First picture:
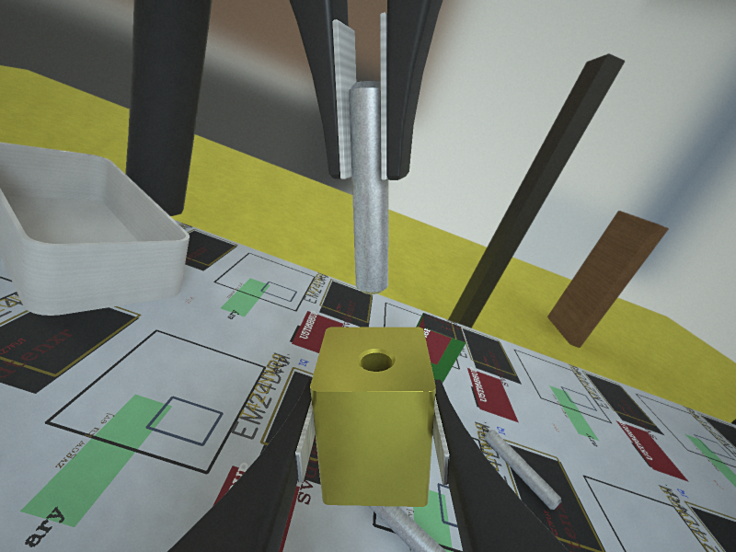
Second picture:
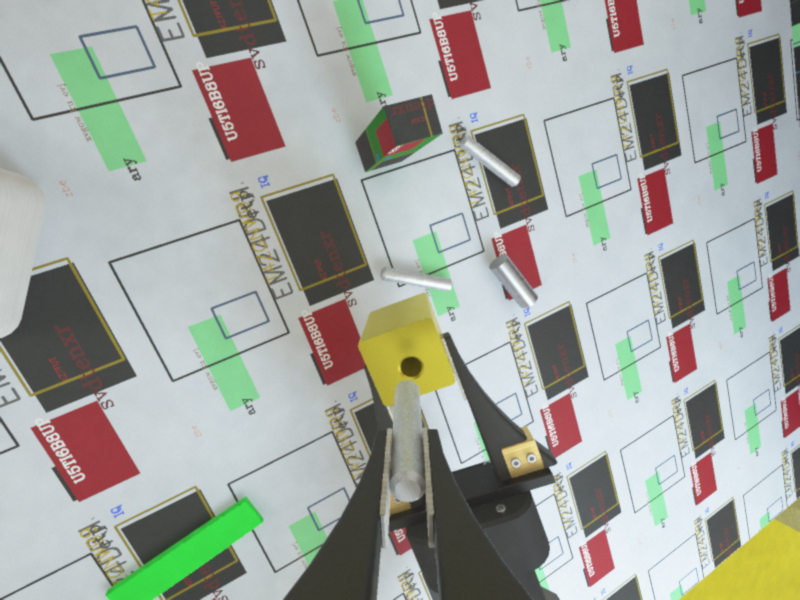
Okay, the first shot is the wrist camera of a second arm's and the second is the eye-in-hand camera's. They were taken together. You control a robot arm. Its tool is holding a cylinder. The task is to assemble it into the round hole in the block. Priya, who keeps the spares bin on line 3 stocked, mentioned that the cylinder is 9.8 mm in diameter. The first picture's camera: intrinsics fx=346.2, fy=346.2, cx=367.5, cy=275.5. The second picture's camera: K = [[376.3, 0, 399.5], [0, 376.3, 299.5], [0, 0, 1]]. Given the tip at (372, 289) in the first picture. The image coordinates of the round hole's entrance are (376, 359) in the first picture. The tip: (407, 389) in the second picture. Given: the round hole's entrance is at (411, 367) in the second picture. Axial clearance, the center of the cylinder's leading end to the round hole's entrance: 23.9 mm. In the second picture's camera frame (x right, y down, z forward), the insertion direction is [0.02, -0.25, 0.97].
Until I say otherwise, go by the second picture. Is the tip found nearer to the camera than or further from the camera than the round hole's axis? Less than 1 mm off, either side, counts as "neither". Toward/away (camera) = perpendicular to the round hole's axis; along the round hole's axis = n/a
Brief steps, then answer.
The second picture: tip at (407, 389), round hole at (411, 367)
The first picture: tip at (372, 289), round hole at (376, 359)
Let g be the gap along the axis, d the offset away from the second picture's camera, and s the offset to the right in the second picture
s ≈ -1.7 mm
In the second picture it looks 8.4 mm out along the axis: 0.42 g + 0.91 d + 0.01 s = 8.4
In the first picture it looks 20.6 mm out along the axis: 0.81 g - 0.55 d - 0.22 s = 20.6
Solving: g = 23.8 mm, d = -1.7 mm
Final answer: nearer
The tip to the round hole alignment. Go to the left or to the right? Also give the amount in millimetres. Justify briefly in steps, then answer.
Tip at (407, 389), round hole at (411, 367)
Gap along the axis ≈ 23.9 mm
Pushed straight in, it lands at (407, 364)
Its miss has a component of 3.6 px to the left
Scale that way ≈ 2.15 px/mm
Offset = 3.6 / 2.15 = 1.7 mm
Final answer: right, 1.7 mm
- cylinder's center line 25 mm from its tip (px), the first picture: (370, 207)
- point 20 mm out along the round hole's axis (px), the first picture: (375, 304)
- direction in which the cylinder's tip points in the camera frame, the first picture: [0.02, 0.92, 0.39]
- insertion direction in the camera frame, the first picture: [0.02, 0.92, 0.38]
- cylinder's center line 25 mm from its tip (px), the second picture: (407, 424)
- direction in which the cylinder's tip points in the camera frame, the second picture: [0.02, -0.25, 0.97]
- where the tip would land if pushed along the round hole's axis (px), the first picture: (373, 355)
